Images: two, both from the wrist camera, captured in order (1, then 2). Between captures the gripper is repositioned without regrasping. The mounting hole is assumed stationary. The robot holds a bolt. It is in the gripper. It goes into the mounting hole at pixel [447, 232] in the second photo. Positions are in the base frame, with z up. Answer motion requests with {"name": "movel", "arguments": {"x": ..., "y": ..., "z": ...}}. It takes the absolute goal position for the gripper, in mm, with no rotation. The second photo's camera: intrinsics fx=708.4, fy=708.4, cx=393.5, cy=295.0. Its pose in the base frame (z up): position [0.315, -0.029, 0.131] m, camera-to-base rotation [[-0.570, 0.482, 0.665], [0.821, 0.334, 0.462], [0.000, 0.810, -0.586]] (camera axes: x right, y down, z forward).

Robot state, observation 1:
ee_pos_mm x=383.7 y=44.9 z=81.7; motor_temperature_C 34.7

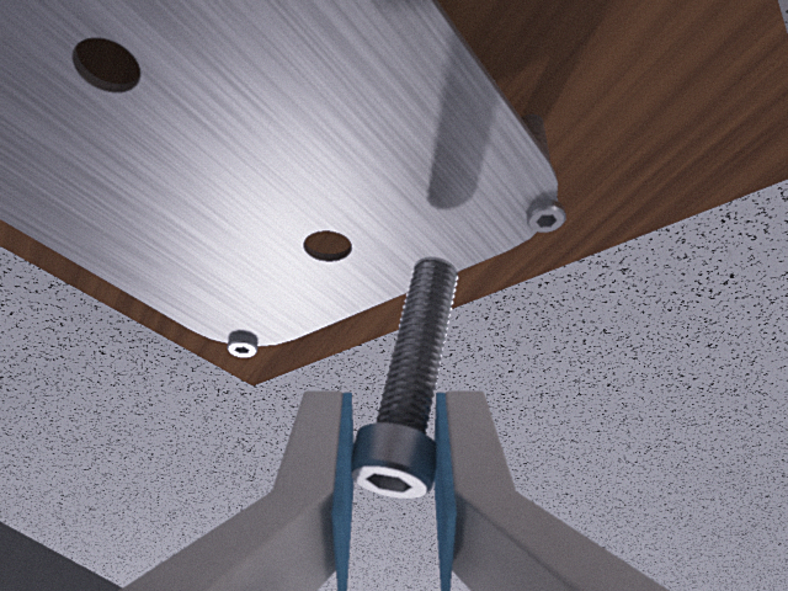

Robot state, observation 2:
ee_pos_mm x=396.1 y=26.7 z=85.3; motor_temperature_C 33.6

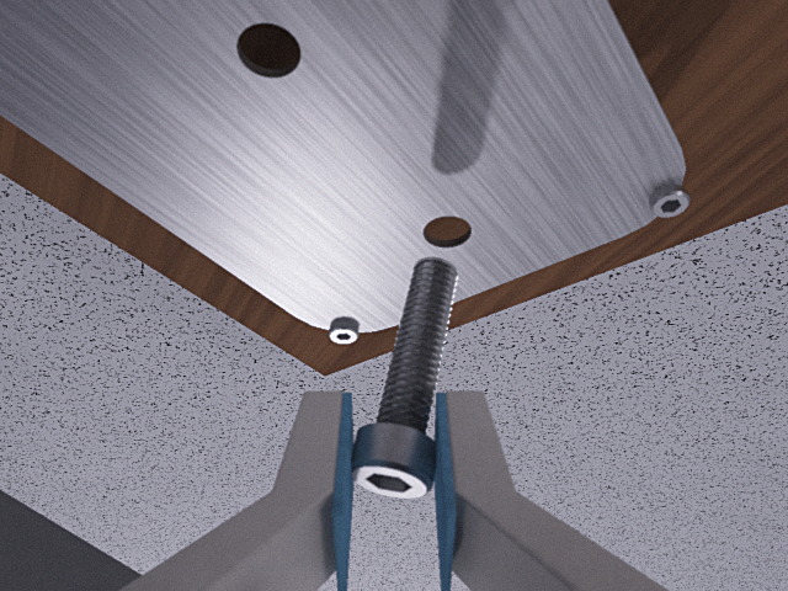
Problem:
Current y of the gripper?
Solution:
26.7
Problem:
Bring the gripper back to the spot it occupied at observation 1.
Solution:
{"name": "movel", "arguments": {"x": 383.7, "y": 44.9, "z": 81.7}}
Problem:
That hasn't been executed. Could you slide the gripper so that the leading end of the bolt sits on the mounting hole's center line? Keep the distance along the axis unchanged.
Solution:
{"name": "movel", "arguments": {"x": 397.5, "y": 30.9, "z": 85.3}}
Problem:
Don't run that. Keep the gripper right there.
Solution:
{"name": "movel", "arguments": {"x": 396.1, "y": 26.7, "z": 85.3}}
